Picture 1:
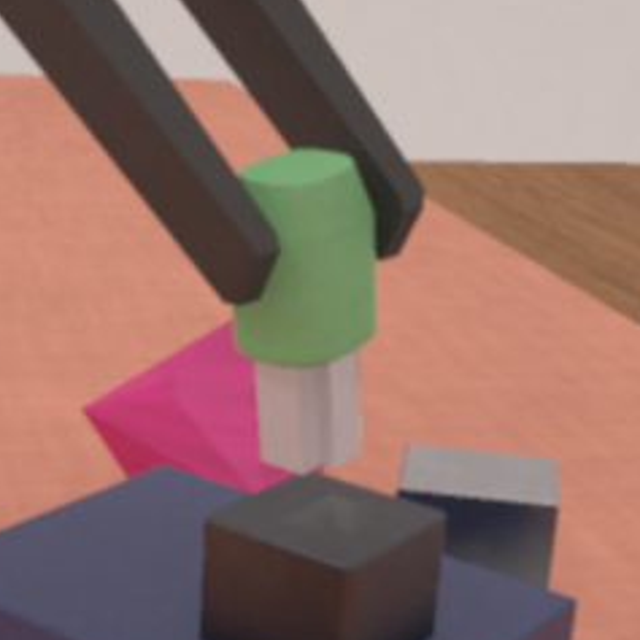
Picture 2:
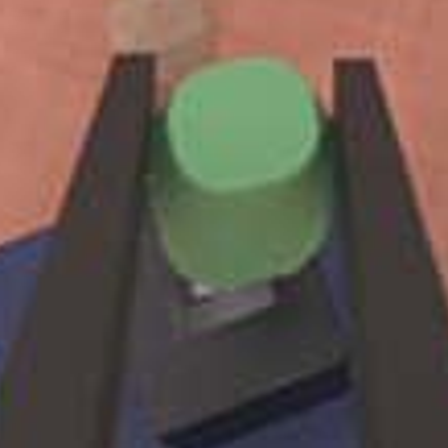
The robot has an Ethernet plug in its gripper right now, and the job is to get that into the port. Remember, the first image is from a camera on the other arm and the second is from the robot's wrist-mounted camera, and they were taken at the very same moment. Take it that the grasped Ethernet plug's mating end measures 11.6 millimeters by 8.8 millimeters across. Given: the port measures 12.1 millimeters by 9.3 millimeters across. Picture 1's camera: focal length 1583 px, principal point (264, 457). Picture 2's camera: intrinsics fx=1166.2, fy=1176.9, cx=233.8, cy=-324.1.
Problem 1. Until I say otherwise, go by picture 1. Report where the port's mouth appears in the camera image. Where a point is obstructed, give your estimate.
(327, 514)

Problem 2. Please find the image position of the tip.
(312, 451)

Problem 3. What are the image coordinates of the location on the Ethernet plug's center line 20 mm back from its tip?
(304, 300)

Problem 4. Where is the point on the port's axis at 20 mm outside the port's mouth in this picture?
(338, 365)

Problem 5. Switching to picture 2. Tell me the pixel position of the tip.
(240, 252)

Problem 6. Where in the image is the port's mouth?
(217, 290)

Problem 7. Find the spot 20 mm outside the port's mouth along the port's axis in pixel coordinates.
(183, 240)

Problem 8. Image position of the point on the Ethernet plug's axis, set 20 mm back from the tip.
(241, 187)

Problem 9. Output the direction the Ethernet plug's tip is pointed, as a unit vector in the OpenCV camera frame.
[0.00, 0.67, 0.74]

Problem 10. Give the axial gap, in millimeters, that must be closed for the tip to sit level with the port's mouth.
10 mm

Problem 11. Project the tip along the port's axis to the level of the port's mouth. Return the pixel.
(253, 275)

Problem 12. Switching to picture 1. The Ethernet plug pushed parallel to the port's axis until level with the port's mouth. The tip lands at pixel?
(307, 524)

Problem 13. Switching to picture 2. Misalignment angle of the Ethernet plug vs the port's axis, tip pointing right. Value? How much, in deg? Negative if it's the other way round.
-9.6

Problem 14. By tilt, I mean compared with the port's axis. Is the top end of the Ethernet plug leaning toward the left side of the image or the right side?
Right side

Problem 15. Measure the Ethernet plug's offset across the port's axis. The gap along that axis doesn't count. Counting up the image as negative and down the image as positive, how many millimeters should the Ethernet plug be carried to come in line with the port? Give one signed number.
+1 mm

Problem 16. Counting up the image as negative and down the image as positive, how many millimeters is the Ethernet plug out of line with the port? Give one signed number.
-1 mm

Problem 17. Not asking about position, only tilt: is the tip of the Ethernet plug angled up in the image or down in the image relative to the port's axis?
down

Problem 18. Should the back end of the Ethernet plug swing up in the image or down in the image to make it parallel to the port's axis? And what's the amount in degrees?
1.6 degrees down

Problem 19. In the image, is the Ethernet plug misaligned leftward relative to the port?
No

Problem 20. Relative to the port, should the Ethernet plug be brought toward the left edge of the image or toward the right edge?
It should be brought toward the left edge.

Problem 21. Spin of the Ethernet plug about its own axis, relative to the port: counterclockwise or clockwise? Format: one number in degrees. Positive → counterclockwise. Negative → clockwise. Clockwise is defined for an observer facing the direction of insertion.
-4.2

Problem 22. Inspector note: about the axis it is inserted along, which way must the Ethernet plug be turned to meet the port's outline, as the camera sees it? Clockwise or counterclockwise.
counterclockwise

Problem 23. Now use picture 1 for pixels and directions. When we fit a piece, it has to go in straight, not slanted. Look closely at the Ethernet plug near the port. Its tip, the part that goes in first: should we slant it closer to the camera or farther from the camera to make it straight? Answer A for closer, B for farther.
A
